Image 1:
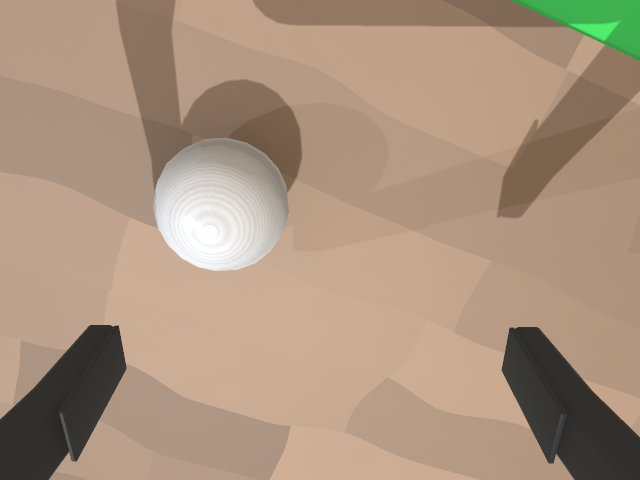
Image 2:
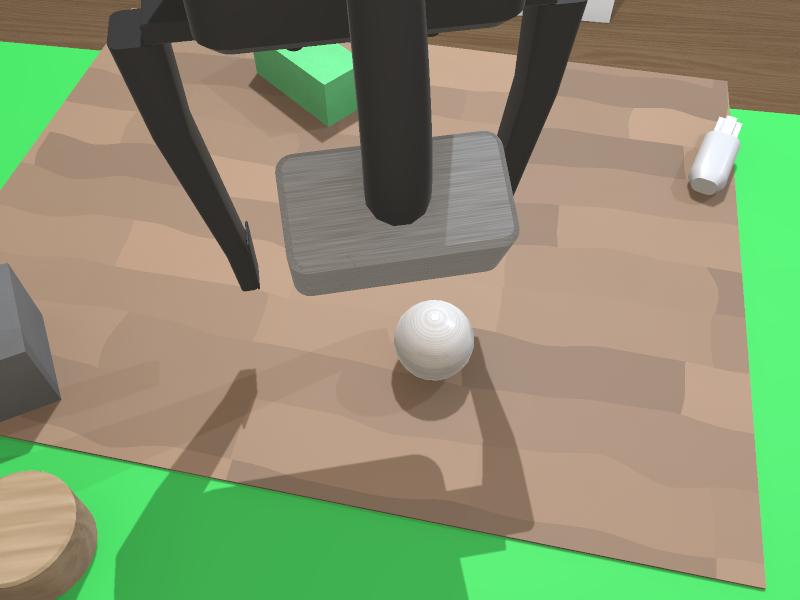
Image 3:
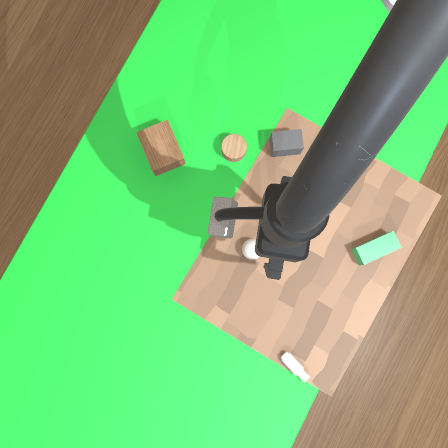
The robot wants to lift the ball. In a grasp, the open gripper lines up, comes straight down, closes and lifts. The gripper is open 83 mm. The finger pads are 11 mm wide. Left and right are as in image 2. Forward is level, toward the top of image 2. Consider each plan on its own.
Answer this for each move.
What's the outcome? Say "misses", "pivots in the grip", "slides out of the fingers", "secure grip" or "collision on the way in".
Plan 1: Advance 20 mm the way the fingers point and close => misses
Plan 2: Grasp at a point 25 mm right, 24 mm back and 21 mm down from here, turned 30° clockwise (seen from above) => secure grip
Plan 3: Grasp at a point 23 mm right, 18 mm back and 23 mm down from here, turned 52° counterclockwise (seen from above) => secure grip
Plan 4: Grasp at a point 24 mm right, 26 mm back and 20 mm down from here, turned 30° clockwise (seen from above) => secure grip
